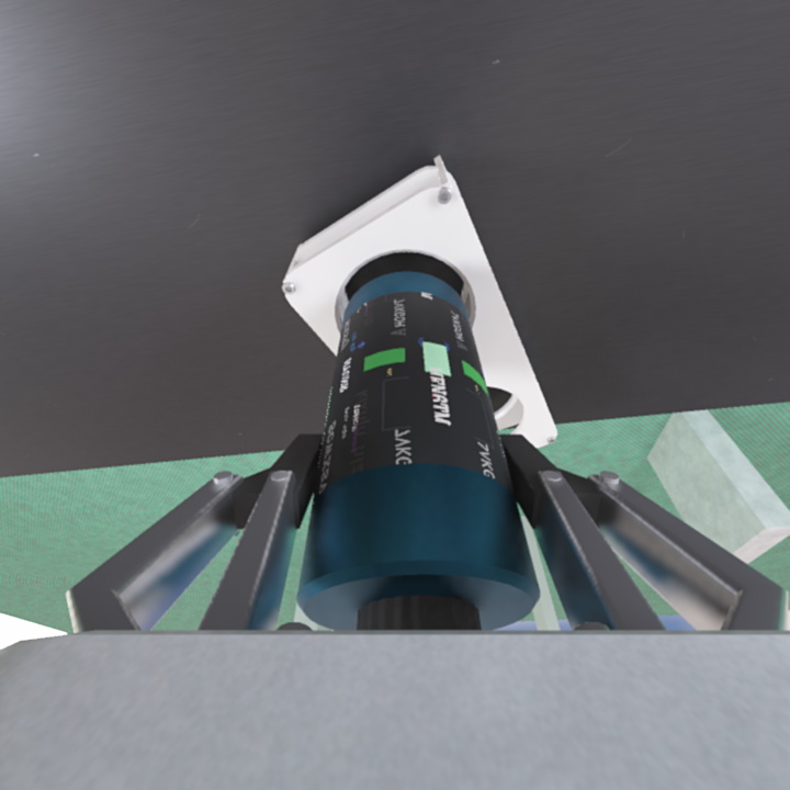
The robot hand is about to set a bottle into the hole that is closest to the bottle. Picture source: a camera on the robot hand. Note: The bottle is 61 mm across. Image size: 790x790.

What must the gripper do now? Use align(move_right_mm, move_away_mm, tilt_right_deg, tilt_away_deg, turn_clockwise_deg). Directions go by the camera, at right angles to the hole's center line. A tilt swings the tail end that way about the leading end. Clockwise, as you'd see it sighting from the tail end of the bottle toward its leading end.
align(0.1, -1.4, 0, 0, 0)
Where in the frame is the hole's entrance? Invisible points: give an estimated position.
[405, 318]
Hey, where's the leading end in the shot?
[405, 328]
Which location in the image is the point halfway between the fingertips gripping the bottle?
[410, 448]
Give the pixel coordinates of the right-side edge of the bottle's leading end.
[463, 325]
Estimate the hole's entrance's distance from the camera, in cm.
18.7 cm
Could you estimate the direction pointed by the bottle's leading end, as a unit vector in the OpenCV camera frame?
[-0.01, -0.71, 0.70]
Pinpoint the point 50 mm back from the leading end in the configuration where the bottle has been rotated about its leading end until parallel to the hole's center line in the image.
[408, 402]
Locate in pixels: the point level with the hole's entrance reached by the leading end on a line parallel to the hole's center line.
[405, 320]
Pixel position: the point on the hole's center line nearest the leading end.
[405, 325]
